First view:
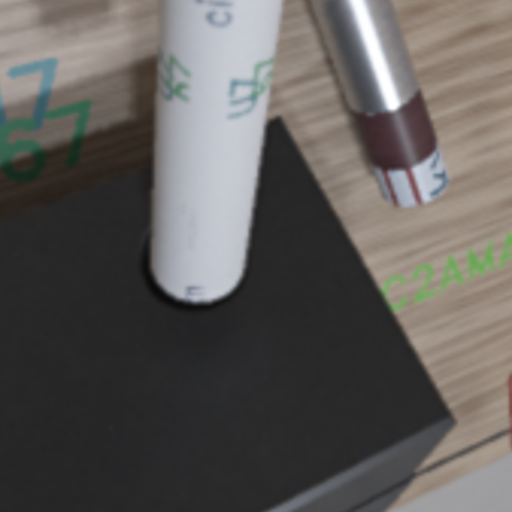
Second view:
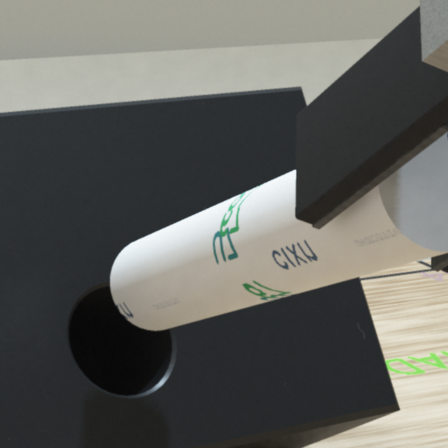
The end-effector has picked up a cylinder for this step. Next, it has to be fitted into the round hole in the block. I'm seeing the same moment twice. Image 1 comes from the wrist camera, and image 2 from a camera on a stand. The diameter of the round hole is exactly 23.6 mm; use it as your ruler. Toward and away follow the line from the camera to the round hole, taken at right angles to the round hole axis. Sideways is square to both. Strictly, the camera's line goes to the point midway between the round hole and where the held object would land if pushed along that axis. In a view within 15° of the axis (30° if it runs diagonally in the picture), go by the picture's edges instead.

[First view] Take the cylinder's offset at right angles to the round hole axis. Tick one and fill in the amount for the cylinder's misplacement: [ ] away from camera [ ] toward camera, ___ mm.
Toward camera, 7.4 mm
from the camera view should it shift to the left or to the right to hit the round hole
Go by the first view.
to the left
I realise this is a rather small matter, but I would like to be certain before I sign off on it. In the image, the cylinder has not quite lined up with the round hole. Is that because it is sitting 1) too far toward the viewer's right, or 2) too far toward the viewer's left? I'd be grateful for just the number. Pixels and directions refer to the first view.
1
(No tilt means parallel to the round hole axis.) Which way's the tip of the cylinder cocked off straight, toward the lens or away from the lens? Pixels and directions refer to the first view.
Toward
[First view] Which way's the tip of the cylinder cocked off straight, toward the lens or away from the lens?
Toward
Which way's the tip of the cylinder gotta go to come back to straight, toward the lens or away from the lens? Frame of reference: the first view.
Away
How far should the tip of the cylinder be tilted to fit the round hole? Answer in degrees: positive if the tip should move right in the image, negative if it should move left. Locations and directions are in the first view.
+3°
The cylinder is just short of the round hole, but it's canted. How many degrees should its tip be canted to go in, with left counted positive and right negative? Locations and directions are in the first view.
-3°
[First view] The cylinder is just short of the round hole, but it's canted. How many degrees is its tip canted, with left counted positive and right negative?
+3°
